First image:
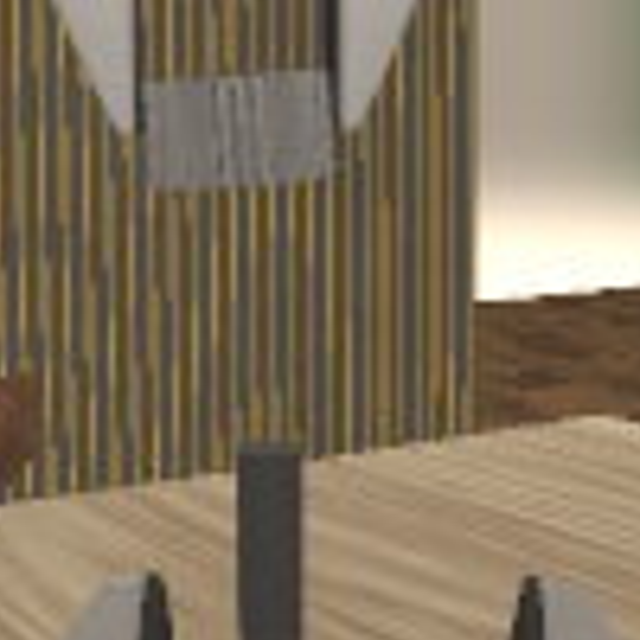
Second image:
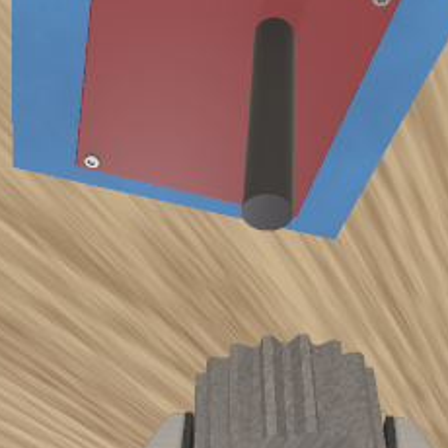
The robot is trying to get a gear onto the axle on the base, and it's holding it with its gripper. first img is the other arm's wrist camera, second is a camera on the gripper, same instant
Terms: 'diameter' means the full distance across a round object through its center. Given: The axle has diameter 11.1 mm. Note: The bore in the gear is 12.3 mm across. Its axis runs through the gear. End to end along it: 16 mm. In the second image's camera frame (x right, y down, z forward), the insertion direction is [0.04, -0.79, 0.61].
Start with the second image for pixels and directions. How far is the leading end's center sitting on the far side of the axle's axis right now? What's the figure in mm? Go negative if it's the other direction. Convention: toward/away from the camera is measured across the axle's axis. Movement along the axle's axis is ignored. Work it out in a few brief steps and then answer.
The second image: leading end at [284, 385], axle at [267, 213]
The first image: leading end at [241, 179], axle at [268, 448]
Let g be the gap along the axis, d the offset away from the second image's camera, and s the offset to the right in the second image
s ≈ 4.1 mm
In the second image it looks 28.3 mm out along the axis: 0.71 g + 0.7 d - 0.01 s = 28.3
In the first image it looks 42.3 mm out along the axis: 0.97 g + 0.22 d - 0.01 s = 42.3
Solving: g = 44.8 mm, d = -4.9 mm
Answer: -4.9

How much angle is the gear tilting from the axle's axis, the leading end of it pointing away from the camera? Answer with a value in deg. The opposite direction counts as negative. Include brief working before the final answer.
Leading end at [284, 385]
10 mm back along its center line: [288, 440]
If it were straight, that would be at [283, 441]
The difference has a component of 0.5 px towards the camera
At about 2.81 px/mm, that's 0.5 / 2.81 = 0.2 mm
Its tail end leans asin(0.2 / 10) = 1° that way, so its leading end points away from the camera
Answer: 1

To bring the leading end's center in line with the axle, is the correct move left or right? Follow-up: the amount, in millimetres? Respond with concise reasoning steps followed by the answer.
Leading end at [284, 385], axle at [267, 213]
Gap along the axis ≈ 44.6 mm
Pushed straight on, it lands at [287, 196]
Its miss has a component of 19.6 px right
Scale that way ≈ 4.78 px/mm
Offset = 19.6 / 4.78 = 4.1 mm
Answer: 4.1 mm left
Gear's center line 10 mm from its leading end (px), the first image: [236, 116]
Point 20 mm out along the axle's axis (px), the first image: [267, 328]
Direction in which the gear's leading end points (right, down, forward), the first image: [0.08, 0.99, 0.15]
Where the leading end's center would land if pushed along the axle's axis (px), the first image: [245, 455]
